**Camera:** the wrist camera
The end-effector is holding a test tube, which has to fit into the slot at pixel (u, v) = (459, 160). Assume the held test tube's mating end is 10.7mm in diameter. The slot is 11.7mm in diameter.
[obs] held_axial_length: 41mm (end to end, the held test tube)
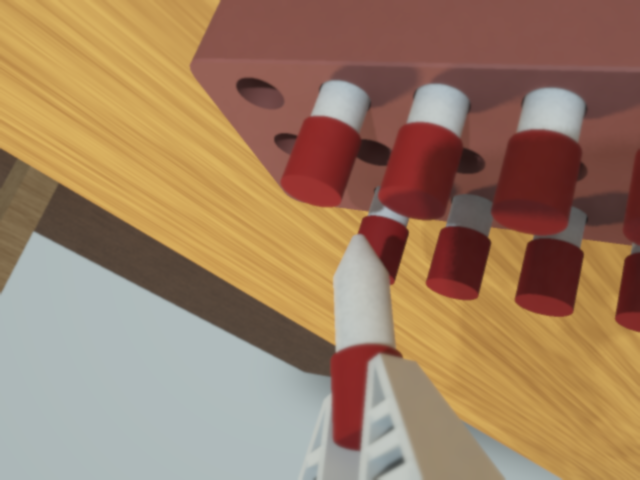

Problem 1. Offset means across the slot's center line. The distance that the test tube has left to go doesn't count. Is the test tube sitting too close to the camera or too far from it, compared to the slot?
Too close
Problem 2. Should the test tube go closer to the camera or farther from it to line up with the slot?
Farther
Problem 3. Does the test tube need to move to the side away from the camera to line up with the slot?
Yes
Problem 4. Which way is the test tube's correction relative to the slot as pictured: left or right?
Right
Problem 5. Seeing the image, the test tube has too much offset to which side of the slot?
The left
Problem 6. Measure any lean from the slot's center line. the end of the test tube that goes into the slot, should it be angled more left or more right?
right
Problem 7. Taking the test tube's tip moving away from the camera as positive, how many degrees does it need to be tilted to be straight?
-17°
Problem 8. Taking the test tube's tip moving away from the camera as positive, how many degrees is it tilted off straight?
17°
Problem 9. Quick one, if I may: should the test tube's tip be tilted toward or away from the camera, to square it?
Toward
